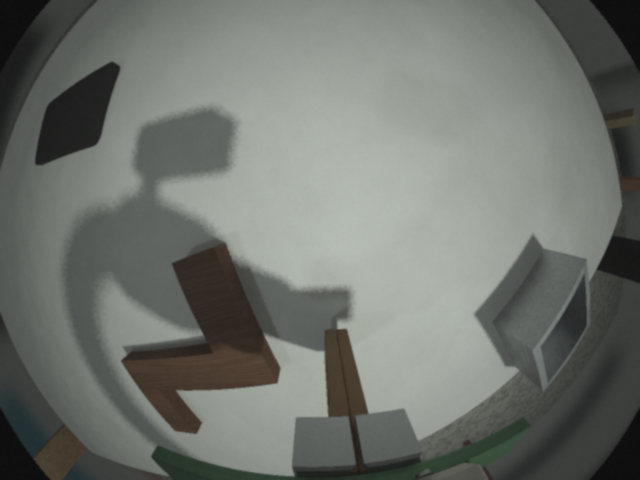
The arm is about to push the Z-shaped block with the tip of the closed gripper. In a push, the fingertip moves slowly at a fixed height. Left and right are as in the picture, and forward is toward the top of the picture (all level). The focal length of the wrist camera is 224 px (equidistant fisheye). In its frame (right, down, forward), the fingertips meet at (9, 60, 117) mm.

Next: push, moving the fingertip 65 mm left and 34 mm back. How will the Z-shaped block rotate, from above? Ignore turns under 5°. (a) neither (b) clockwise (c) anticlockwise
b

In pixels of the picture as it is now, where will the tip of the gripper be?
(235, 381)

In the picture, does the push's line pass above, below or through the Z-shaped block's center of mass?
Below it
